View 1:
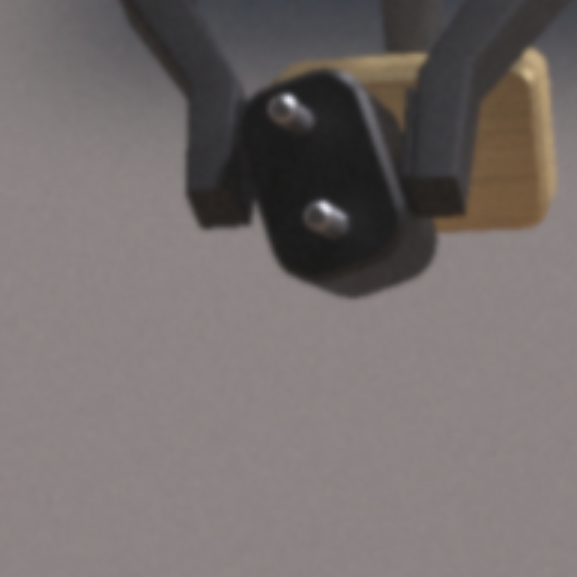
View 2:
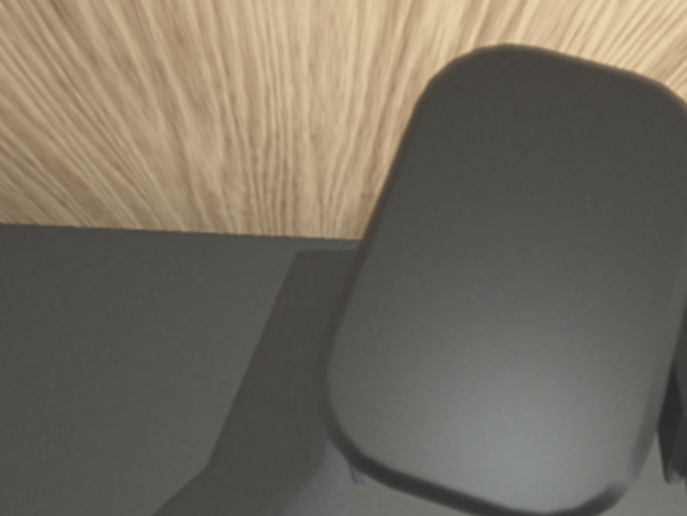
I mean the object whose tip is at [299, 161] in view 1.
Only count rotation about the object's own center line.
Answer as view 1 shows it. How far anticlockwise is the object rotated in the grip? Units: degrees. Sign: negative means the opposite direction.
17
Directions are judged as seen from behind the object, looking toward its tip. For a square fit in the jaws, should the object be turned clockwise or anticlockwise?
anticlockwise
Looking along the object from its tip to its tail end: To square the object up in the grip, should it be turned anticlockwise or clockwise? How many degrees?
clockwise, 17°
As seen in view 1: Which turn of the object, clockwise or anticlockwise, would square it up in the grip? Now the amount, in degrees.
clockwise, 17°
